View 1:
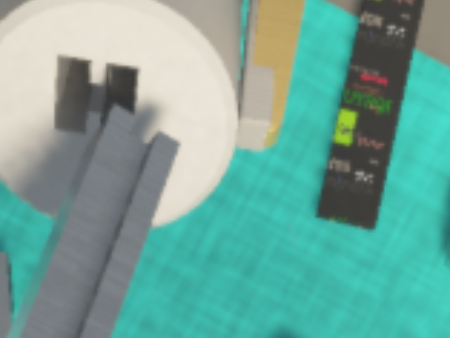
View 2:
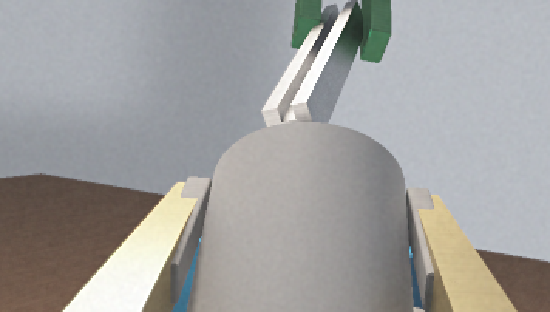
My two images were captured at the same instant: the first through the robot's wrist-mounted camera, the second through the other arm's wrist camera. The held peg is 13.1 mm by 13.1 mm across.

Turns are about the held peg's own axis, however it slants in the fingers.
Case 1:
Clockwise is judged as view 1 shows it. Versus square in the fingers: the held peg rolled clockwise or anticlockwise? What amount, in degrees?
29° clockwise

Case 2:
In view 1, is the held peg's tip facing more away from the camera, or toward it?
Away
